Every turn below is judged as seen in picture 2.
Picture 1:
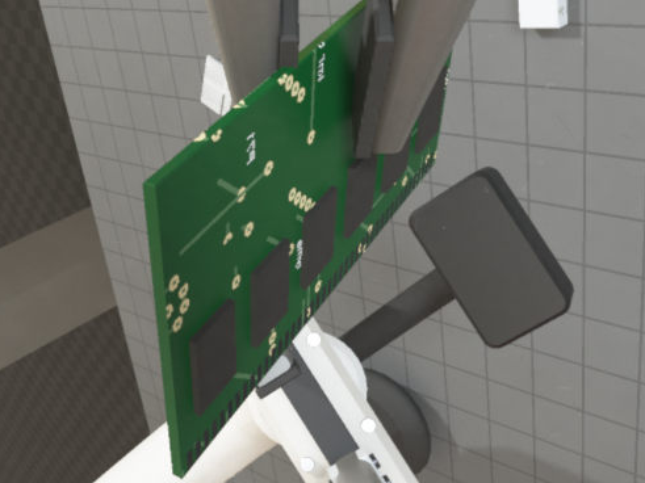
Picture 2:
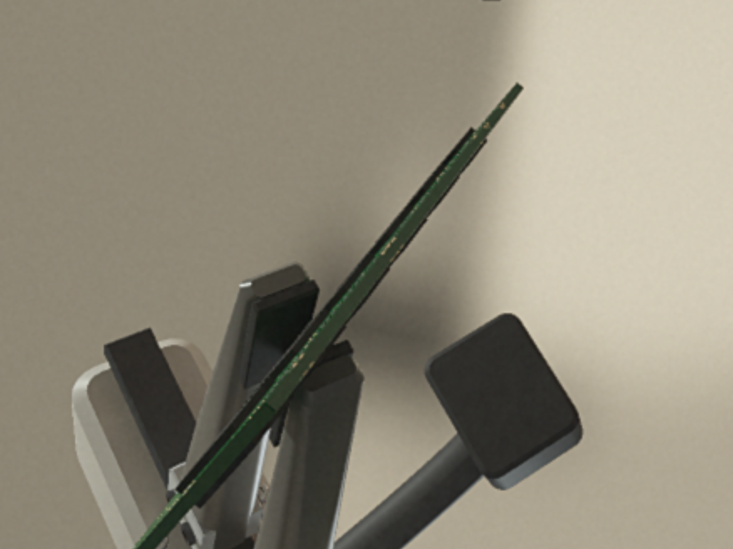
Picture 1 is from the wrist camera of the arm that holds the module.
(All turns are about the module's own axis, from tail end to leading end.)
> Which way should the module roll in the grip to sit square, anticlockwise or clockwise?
clockwise
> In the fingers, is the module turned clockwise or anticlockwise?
anticlockwise
